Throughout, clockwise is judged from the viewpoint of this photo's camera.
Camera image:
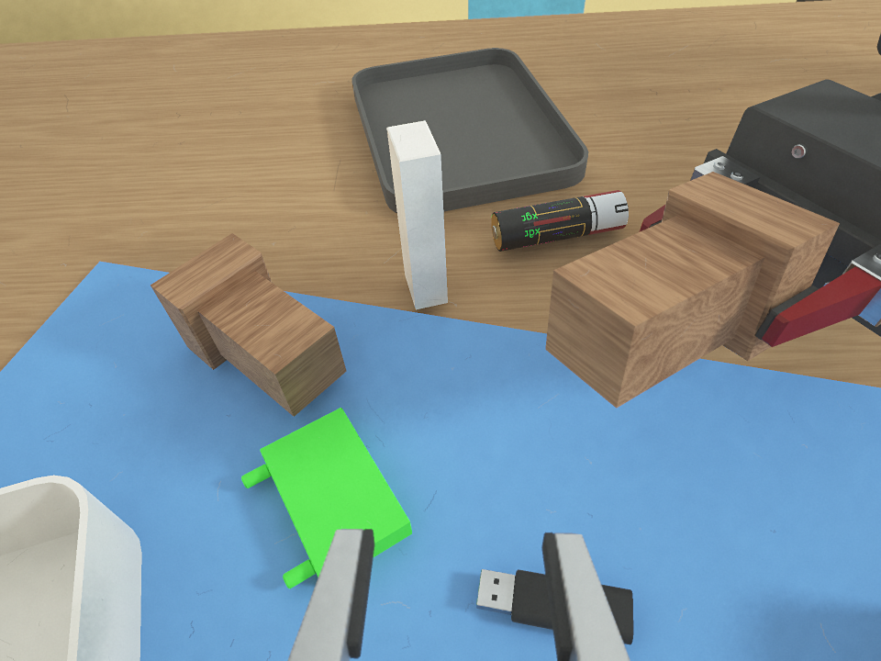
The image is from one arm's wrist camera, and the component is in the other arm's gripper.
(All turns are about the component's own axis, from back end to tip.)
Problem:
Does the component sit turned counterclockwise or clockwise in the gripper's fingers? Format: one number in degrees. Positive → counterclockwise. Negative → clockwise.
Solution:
8
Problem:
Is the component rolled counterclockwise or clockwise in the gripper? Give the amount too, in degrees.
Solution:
8° counterclockwise
